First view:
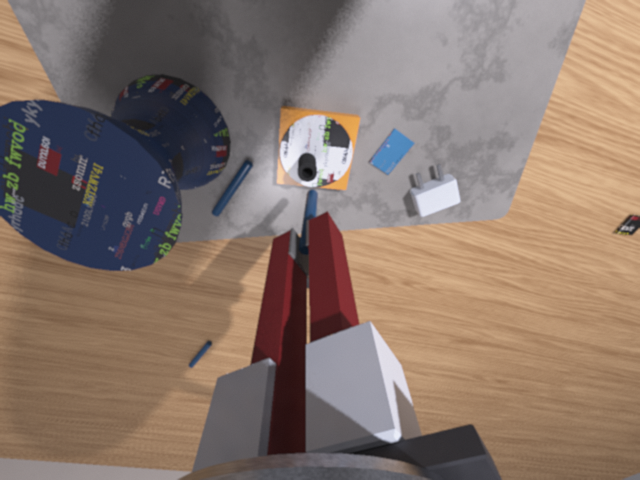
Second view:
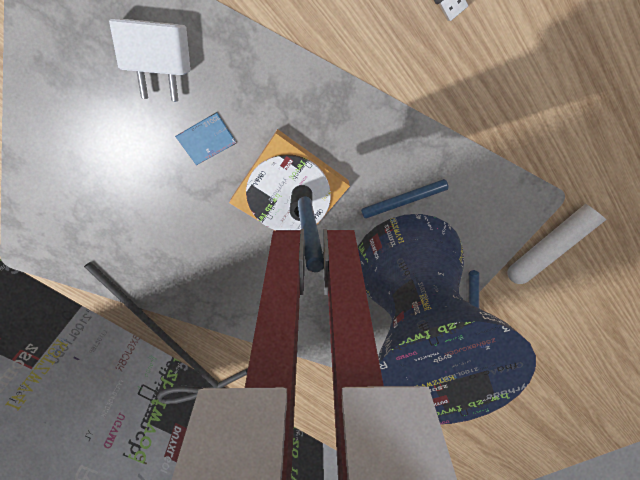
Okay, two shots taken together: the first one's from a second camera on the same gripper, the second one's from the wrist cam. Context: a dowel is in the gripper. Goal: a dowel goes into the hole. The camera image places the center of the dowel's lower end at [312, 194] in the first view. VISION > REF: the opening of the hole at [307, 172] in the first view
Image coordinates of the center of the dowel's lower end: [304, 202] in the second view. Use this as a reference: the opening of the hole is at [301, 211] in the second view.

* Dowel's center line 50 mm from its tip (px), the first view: [307, 232]
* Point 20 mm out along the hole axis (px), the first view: [307, 183]
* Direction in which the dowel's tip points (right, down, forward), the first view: [0.06, -0.59, 0.80]
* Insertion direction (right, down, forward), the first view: [-0.02, -0.55, 0.83]
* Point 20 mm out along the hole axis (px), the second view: [300, 226]
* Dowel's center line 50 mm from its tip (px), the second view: [312, 246]
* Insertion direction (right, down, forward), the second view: [-0.02, -0.53, 0.85]
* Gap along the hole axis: 12 mm
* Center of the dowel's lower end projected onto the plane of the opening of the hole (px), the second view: [305, 194]
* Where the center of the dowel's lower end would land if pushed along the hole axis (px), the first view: [312, 187]

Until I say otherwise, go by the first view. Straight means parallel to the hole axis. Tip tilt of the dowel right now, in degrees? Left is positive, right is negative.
-5°

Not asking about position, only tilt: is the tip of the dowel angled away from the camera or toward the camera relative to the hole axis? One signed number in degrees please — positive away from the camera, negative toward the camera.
-3

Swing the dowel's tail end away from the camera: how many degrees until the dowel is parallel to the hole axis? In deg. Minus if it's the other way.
-3

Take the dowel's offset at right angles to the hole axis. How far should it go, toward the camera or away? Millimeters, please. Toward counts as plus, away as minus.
+12 mm

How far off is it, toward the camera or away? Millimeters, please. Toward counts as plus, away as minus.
-12 mm

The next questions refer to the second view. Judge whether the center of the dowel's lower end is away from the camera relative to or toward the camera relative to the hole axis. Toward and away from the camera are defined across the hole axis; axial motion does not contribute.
Toward

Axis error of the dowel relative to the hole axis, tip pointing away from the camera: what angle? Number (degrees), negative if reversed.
1
